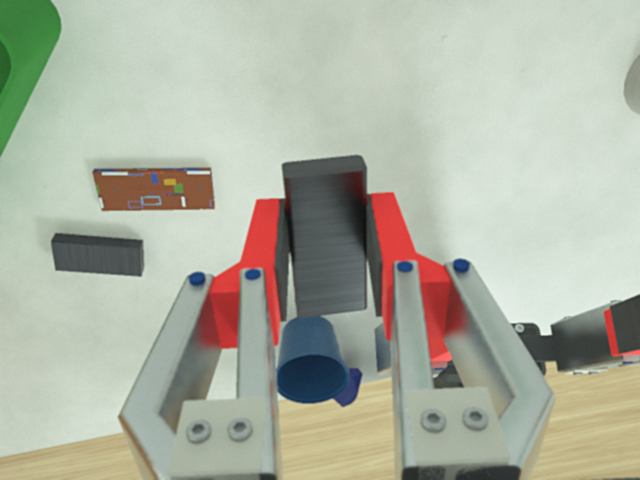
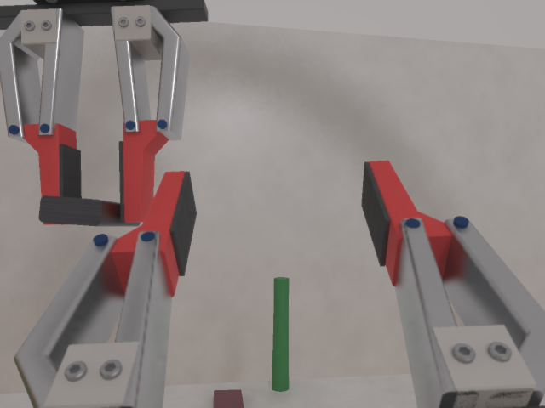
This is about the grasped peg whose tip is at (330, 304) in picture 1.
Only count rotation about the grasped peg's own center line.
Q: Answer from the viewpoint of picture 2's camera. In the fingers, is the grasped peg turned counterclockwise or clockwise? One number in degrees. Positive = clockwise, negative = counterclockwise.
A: 6.4
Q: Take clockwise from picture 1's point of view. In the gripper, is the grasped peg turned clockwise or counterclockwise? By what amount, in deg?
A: Counterclockwise, 6.4 deg
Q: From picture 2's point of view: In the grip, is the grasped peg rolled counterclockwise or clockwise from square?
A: Clockwise
